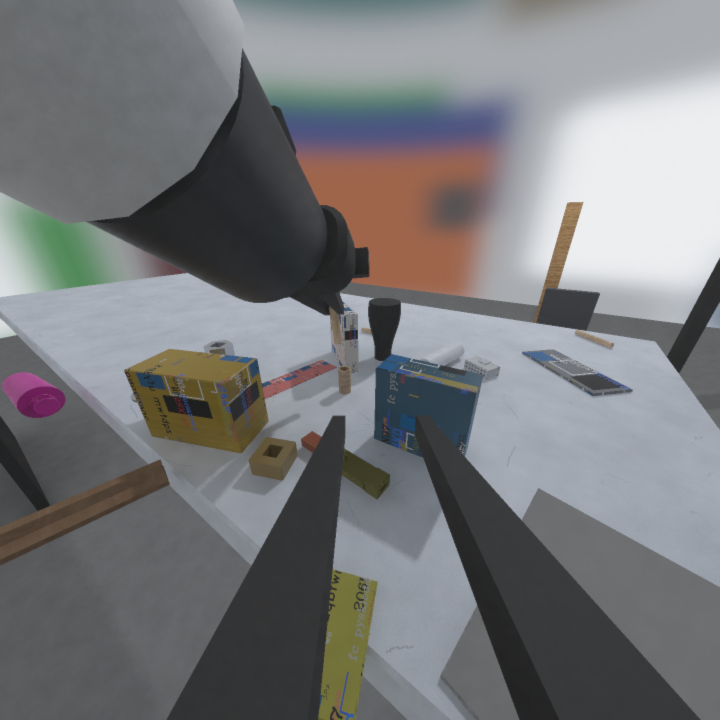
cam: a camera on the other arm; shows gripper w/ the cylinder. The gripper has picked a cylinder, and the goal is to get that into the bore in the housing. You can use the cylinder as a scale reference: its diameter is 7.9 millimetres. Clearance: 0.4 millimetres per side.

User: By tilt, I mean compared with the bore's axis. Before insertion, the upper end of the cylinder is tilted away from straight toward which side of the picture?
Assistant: Left
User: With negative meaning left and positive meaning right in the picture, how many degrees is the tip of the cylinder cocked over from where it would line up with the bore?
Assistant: 6.1°
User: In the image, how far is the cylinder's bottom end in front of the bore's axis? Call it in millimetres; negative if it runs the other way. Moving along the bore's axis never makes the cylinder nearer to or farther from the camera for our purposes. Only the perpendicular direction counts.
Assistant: -1.9
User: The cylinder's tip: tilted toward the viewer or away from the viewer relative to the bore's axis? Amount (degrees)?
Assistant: 0.9 degrees toward
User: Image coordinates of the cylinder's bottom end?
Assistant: [338, 343]
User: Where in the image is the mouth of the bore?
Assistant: [344, 368]
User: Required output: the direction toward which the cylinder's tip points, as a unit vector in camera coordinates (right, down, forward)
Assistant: [0.11, 0.90, 0.43]
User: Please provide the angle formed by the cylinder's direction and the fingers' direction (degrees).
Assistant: 59.0
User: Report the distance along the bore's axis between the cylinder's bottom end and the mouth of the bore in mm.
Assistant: 26.9 mm
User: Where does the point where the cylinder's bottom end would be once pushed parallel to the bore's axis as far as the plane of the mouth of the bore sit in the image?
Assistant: [339, 368]
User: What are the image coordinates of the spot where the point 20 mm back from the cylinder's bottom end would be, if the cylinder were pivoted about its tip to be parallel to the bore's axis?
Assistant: [337, 323]
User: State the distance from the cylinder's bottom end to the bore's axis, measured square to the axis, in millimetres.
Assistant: 5.0
